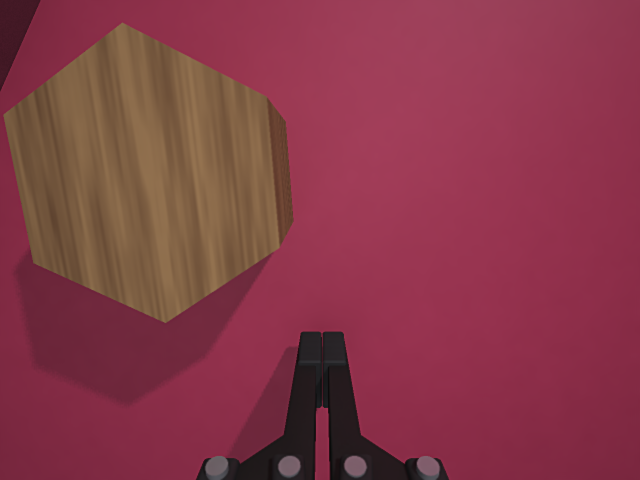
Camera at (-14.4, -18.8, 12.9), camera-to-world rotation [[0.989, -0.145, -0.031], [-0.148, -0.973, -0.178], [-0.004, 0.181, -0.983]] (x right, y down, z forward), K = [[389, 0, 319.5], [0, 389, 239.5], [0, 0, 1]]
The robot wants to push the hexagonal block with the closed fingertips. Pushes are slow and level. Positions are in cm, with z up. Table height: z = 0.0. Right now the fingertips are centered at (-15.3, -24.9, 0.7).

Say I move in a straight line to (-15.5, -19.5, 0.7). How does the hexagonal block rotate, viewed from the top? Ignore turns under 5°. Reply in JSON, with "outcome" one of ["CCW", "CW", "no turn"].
{"outcome": "CCW"}

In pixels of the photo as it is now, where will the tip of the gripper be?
(288, 196)

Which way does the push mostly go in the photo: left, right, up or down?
up

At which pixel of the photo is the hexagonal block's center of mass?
(181, 180)

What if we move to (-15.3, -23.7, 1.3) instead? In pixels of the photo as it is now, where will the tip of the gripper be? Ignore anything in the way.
(316, 329)

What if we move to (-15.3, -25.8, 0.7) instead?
(326, 378)

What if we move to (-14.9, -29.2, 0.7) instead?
(349, 462)
